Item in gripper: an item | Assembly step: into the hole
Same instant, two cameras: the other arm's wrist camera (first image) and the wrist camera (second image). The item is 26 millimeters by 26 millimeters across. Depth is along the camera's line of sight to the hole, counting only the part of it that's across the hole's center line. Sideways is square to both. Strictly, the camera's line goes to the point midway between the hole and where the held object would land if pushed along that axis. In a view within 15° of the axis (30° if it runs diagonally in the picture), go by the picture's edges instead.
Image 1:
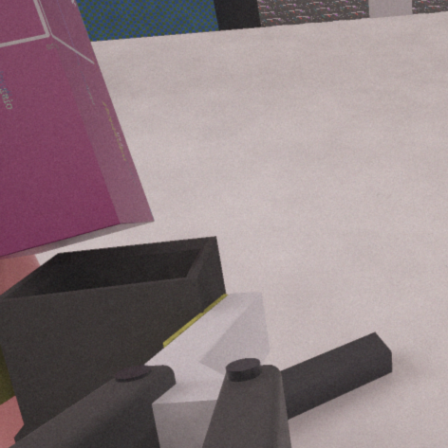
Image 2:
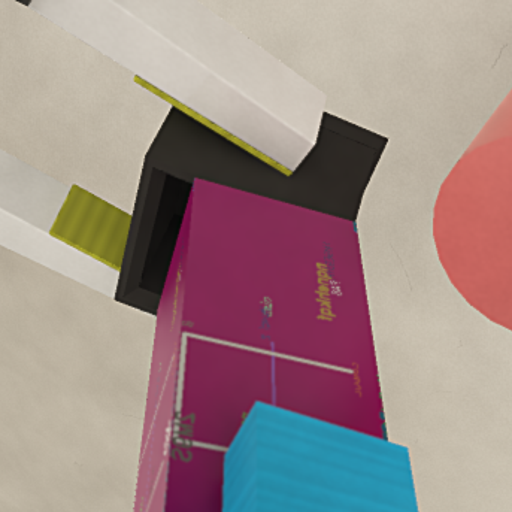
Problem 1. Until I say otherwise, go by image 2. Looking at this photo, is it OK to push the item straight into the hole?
Not yet. Swing the item's tail end 11° left and 11° away from the camera, pivoting on its leading end. Move the item 4.3 mm left and 8.8 mm away from the camera. Then push it straight in.
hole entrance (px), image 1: (120,264)
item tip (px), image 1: (76,240)
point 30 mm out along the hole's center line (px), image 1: (89,120)
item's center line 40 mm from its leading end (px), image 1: (5,53)
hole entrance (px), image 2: (224,271)
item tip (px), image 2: (254,266)
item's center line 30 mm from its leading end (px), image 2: (254,390)
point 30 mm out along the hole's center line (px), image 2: (173,400)
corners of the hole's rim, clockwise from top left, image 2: (162,180), (324,245), (277,348), (135,294)
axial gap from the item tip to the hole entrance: 5.3 mm
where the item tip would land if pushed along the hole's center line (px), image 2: (261,245)
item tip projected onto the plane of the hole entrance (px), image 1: (81,263)
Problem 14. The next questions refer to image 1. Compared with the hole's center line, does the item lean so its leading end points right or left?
right
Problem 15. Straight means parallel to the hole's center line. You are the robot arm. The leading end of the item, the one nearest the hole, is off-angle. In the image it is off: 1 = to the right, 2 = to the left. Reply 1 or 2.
1
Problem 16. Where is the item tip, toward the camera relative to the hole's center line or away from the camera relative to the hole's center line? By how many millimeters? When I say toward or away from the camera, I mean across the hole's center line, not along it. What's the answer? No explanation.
away, 6.8 mm
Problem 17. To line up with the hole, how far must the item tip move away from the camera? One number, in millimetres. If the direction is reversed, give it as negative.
-6.8
